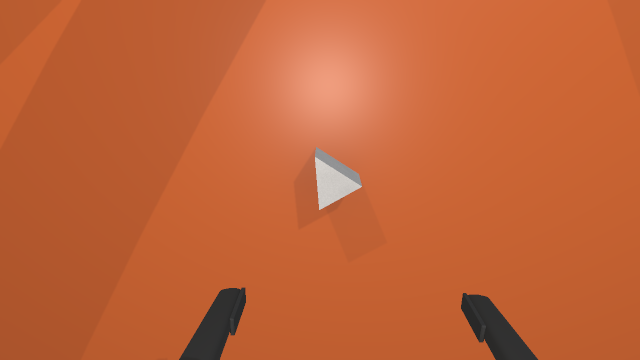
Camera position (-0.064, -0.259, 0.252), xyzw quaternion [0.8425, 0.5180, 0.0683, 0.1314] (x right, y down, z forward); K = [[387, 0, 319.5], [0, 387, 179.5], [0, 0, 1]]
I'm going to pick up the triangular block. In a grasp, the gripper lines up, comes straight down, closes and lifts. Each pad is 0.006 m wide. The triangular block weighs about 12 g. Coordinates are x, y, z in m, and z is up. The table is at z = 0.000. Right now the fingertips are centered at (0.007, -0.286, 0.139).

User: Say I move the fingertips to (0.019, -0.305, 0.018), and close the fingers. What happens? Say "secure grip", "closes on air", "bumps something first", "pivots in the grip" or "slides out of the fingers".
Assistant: closes on air

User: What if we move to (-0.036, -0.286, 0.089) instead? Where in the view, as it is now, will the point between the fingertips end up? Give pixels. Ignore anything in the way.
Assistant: (303, 153)

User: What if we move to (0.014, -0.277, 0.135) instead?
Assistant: (385, 295)

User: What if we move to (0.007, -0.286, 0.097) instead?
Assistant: (347, 241)
